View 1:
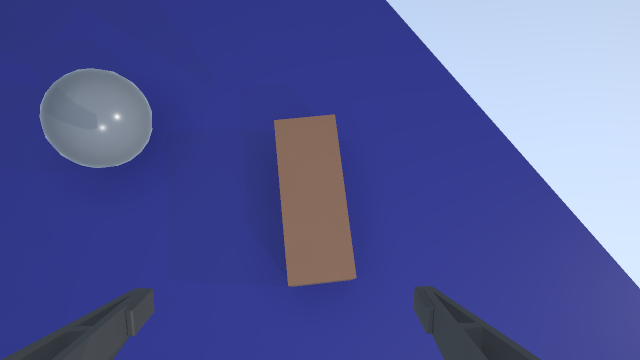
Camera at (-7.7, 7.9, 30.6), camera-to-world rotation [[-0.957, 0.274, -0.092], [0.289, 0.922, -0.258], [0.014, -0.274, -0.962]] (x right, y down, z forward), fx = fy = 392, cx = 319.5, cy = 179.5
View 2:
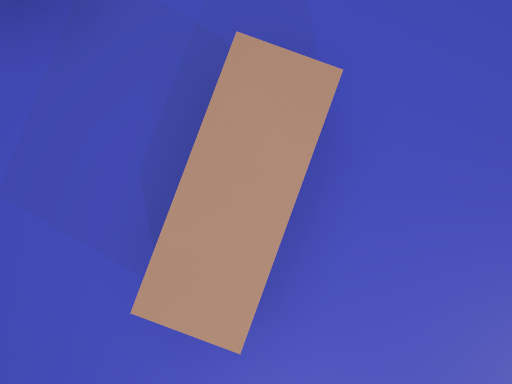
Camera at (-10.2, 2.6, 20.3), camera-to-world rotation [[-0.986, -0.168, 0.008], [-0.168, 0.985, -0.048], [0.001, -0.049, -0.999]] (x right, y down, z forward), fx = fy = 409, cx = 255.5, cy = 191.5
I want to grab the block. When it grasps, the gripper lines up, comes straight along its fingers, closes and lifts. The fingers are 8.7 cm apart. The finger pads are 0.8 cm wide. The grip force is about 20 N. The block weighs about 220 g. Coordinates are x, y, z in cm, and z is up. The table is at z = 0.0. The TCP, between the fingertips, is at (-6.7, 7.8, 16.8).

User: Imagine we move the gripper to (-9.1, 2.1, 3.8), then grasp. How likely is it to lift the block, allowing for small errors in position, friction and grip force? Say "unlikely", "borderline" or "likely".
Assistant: likely

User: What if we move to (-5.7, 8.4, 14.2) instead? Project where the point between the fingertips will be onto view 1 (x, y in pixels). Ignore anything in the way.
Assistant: (269, 320)

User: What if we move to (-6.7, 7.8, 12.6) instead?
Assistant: (291, 297)

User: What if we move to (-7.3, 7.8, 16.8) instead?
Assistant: (302, 293)
